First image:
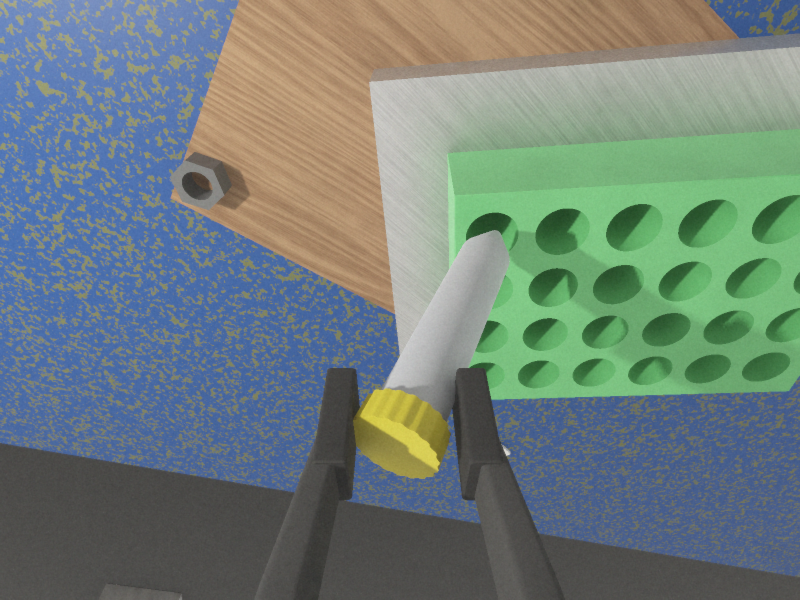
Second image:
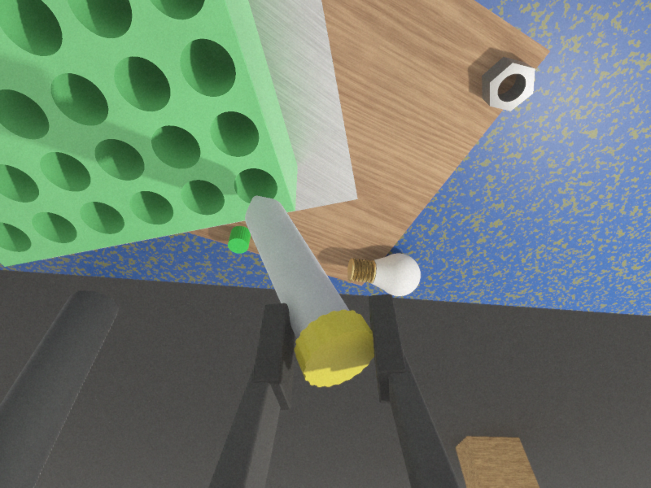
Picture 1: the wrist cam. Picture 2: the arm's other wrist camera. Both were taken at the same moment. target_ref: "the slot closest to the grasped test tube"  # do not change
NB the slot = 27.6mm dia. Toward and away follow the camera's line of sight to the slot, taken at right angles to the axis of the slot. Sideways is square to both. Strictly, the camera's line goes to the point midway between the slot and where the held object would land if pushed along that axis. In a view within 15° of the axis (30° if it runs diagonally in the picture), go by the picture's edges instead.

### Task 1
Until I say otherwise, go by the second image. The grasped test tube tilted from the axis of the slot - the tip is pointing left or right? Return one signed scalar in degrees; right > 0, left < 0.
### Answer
-18

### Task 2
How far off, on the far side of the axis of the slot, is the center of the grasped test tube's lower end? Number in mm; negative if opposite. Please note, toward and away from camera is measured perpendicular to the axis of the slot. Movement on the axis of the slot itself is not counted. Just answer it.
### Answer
+4.3

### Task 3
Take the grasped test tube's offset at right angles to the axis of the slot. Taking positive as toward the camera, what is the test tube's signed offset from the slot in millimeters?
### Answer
-4.3 mm

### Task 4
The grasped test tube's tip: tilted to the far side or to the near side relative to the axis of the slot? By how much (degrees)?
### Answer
far side, 11 deg

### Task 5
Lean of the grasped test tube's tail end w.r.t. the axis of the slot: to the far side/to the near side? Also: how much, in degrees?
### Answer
near side, 11 deg
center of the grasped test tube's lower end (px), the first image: (495, 235)
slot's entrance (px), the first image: (492, 236)
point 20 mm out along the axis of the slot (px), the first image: (497, 256)
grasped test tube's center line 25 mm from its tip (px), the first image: (482, 261)
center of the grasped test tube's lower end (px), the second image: (256, 199)
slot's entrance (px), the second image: (255, 187)
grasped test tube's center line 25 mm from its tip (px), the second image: (266, 219)
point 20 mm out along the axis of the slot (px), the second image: (252, 205)
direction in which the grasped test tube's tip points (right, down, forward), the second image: [-0.39, -0.54, 0.75]
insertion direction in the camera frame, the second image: [-0.03, -0.66, 0.75]
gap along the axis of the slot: 7.4 mm
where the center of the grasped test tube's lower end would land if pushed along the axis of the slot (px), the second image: (257, 193)
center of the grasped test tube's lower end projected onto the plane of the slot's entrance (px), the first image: (493, 228)

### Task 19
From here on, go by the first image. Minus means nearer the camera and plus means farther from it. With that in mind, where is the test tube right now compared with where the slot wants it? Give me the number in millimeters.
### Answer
-4.4 mm

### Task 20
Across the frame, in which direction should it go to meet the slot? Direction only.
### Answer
left

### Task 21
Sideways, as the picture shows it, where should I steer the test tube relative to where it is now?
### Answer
Further left

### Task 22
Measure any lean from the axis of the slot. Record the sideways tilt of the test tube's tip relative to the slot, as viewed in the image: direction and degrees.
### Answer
Right, 21°
